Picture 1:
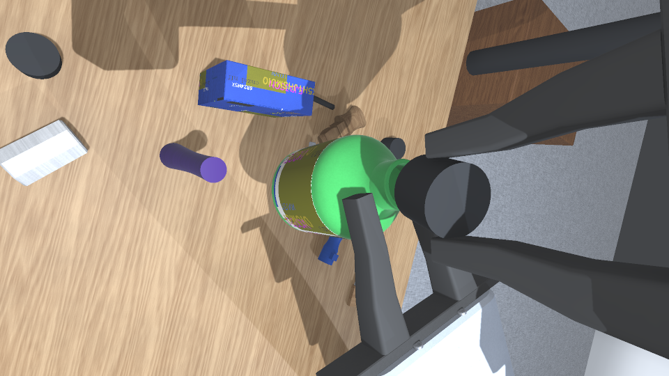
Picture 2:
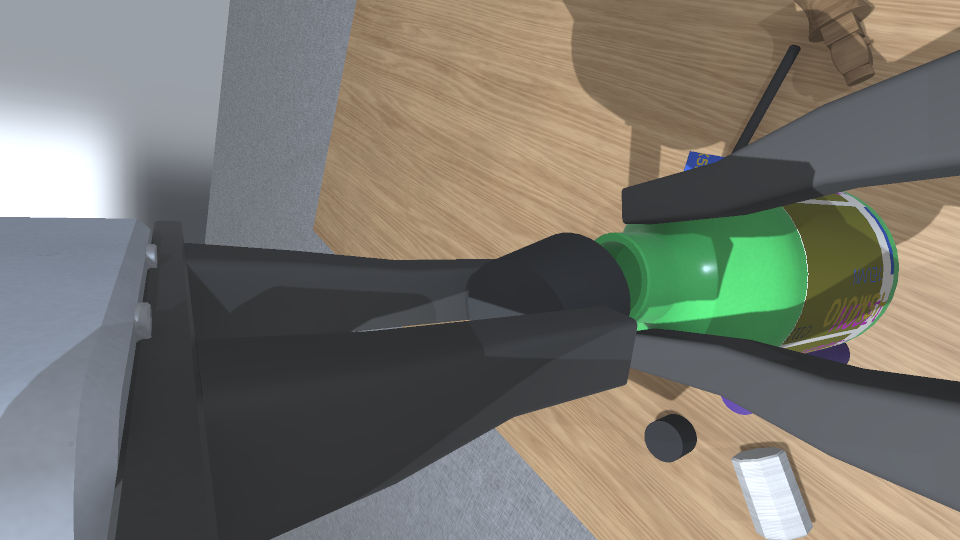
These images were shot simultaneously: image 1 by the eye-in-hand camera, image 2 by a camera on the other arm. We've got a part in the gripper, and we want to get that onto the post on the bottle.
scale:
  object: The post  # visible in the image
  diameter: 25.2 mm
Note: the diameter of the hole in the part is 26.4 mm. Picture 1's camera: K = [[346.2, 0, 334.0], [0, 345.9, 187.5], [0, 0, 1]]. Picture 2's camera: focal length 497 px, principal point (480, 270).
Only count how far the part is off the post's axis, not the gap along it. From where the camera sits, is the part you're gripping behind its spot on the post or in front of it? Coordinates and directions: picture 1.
In front
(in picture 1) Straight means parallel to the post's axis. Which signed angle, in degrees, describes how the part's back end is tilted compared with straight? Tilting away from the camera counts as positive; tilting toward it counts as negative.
-12°
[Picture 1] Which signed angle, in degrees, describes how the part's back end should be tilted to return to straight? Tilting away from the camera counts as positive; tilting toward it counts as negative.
+12°
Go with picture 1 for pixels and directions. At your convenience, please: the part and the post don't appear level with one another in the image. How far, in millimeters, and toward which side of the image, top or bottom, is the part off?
Toward the bottom, 2.0 mm
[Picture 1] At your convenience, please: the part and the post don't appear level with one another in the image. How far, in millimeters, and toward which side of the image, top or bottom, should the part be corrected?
Toward the top, 2.0 mm
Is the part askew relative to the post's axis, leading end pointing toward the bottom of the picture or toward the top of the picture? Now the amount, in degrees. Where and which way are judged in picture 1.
up, 15°
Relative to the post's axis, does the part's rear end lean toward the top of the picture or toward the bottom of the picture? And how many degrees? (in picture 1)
down, 15°
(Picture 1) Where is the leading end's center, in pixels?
(424, 188)
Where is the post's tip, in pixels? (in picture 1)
(405, 184)
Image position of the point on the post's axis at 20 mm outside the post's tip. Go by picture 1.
(437, 182)
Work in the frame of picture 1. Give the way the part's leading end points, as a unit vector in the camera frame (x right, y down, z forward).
[-0.33, -0.23, 0.92]
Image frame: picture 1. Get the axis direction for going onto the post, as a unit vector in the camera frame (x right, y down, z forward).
[-0.52, 0.03, 0.85]
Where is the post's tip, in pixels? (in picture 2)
(611, 279)
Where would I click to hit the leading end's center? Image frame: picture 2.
(576, 290)
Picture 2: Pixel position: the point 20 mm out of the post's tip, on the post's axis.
(553, 283)
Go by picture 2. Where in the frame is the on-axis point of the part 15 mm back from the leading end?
(538, 311)
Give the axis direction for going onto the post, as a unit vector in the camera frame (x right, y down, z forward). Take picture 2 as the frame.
[0.85, -0.04, 0.52]
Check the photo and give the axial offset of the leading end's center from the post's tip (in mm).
14.0 mm
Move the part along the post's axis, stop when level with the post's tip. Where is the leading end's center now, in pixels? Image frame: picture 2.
(615, 287)
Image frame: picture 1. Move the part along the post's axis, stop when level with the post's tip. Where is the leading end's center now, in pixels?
(402, 188)
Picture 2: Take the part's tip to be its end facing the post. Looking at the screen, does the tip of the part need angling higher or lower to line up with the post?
Lower
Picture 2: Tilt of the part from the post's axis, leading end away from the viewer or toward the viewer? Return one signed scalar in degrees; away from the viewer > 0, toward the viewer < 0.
+10
